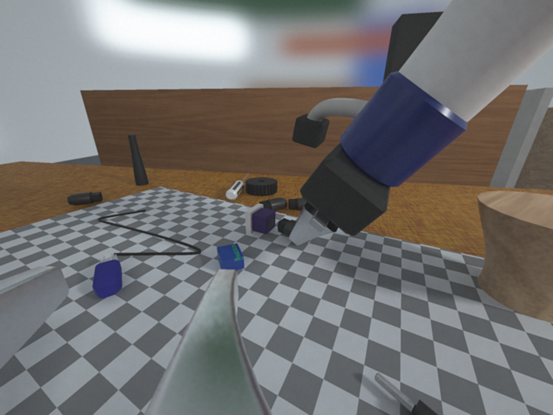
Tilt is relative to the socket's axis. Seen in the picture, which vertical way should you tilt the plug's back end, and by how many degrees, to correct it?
Up, 7°
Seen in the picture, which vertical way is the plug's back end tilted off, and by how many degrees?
Down, 7°
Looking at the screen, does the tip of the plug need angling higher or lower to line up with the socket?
Lower
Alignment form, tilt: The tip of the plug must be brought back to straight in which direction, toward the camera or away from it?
The tip must be brought back 13° toward the camera.
